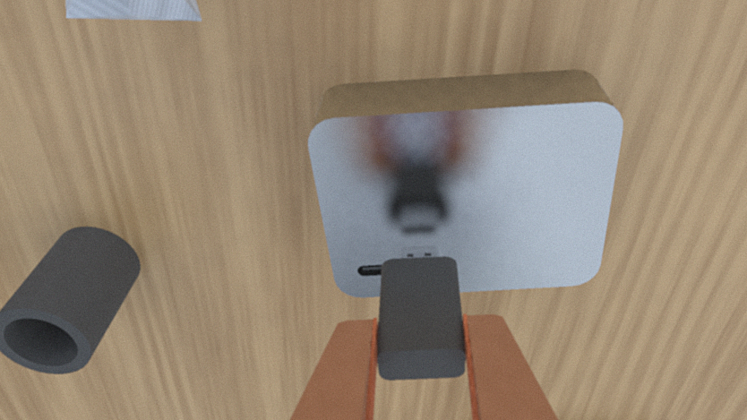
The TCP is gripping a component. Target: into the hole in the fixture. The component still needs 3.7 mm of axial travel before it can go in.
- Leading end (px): [419, 250]
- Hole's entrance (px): [376, 270]
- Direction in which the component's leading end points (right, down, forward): [-0.02, -0.61, 0.79]
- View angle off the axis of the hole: 39 degrees
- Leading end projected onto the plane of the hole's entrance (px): [418, 240]
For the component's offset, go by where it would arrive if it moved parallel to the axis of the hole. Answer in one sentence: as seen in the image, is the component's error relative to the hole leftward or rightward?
Its error is rightward.
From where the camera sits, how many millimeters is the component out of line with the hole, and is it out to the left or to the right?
9.1 mm, to the right
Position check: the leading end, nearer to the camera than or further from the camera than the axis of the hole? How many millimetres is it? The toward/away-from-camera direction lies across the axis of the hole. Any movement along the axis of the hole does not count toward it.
8.8 mm nearer
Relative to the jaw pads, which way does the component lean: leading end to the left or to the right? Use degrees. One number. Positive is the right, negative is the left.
0
